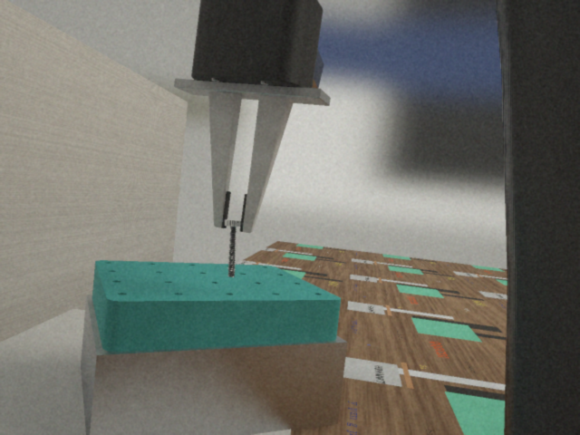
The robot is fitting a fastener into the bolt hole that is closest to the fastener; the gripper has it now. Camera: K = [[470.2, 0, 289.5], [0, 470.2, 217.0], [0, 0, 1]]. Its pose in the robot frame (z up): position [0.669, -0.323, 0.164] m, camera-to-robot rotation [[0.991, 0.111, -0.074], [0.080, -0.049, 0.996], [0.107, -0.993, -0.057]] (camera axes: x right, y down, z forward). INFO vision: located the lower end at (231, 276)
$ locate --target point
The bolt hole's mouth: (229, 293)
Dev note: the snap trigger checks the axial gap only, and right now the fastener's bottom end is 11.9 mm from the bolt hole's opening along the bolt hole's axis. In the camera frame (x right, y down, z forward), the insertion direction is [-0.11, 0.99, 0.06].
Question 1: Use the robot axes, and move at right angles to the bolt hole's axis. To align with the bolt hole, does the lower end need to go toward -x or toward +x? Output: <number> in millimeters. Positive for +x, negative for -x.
0

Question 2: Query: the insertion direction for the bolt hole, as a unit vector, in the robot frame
[0.00, 0.00, -1.00]

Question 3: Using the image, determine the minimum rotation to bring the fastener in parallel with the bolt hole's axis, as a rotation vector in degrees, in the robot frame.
[1, 3, 0]

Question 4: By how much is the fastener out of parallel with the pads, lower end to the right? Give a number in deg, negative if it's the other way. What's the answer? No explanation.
6

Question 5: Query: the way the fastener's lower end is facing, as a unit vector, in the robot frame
[0.06, -0.02, -1.00]

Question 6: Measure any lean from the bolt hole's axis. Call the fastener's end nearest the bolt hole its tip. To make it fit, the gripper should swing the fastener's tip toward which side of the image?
Left

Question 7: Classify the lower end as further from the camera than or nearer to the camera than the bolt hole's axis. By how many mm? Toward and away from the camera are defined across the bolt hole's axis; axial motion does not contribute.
Unclear from this view: somewhere between 2 mm nearer and 11 mm further. A closer look or another angle would help.

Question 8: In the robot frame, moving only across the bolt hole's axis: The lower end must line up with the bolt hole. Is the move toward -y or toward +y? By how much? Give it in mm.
Unclear from this view: probably between 5 mm -y and 5 mm +y. I'd look again from closer, or from another side.
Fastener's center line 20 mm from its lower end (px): (232, 247)
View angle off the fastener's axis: 81°
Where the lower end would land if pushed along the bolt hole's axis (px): (229, 293)
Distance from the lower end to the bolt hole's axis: 0 mm
